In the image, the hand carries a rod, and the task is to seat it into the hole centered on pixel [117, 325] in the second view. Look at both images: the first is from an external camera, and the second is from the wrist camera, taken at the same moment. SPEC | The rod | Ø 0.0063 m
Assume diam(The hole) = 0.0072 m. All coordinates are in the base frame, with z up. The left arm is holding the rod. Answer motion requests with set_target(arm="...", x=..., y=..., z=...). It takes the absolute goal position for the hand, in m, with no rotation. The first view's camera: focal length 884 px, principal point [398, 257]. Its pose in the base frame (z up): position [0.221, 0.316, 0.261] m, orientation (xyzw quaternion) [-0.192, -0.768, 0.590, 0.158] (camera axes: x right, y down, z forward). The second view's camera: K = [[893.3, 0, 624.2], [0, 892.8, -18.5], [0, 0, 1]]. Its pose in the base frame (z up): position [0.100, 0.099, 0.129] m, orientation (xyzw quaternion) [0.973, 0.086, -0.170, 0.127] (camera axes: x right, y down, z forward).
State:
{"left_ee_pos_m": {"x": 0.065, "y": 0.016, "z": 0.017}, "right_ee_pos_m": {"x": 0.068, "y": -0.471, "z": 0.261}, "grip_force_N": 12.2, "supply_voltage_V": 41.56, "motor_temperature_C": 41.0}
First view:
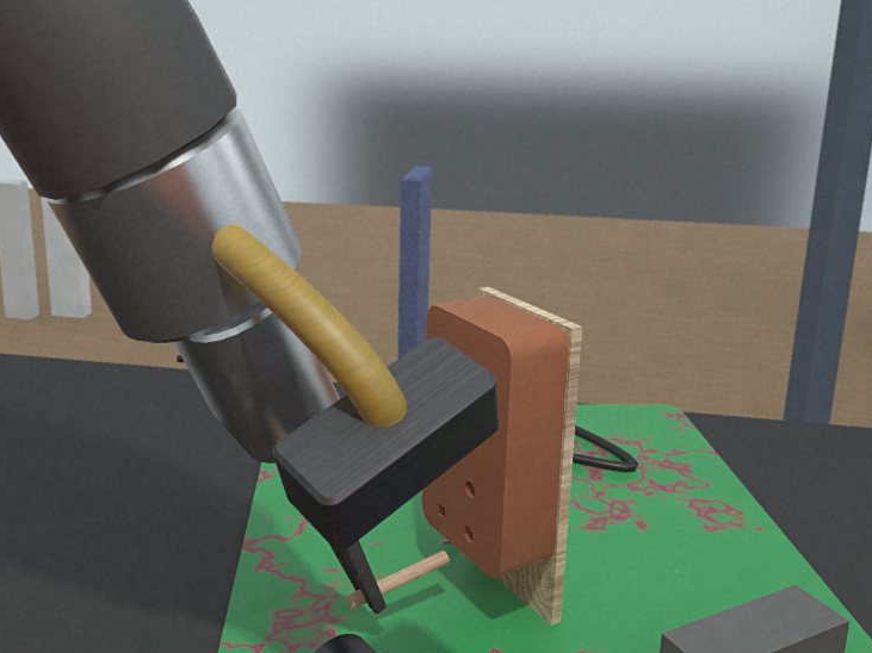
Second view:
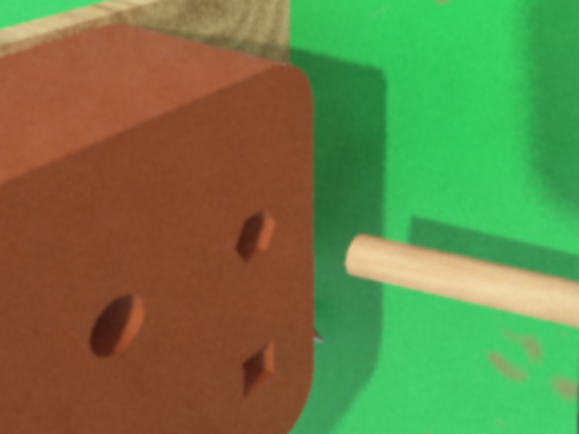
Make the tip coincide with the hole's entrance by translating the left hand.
set_target(arm="left", x=0.060, y=0.027, z=0.056)
